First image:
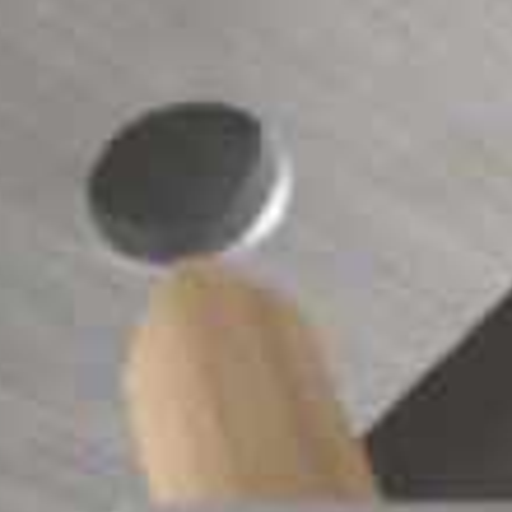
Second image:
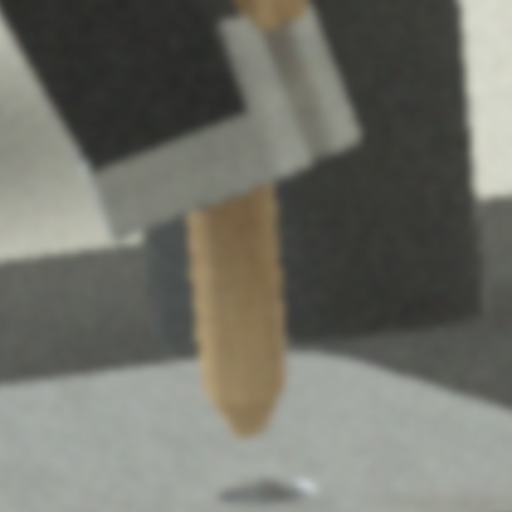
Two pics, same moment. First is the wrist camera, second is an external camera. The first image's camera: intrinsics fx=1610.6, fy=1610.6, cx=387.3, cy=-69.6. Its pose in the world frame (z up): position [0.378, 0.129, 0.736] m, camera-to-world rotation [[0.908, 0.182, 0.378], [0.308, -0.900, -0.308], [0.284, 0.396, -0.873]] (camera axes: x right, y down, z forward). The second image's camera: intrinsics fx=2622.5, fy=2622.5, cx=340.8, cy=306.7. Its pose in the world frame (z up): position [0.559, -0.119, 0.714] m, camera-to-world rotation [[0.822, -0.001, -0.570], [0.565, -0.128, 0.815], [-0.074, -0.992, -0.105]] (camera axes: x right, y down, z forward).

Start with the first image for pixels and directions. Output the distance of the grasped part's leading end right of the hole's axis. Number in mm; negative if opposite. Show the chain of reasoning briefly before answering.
Tip at (192, 281), hole at (187, 190)
Gap along the axis ≈ 6.1 mm
Pushed straight in, it lands at (163, 204)
Its miss has a component of 26.9 px left
Scale that way ≈ 20.62 px/mm
Offset = 26.9 / 20.62 = 1.3 mm
Final answer: -1.3

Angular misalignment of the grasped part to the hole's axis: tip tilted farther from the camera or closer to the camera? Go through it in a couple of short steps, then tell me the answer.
If it were straight, the grasped part would be seen about 41° from end-on
It's seen about 47° from end-on
Its back end leans 47 - 41 = 6° farther from the camera, so its tip points closer to the camera
Final answer: Closer
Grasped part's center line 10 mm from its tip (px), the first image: (250, 450)
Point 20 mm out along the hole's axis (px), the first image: (305, 484)
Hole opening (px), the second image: (264, 491)
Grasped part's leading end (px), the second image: (248, 432)
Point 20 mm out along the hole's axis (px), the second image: (255, 295)
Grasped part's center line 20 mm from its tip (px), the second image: (233, 240)
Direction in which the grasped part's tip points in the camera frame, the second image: [0.06, 0.96, 0.27]
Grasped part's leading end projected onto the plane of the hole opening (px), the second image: (251, 492)
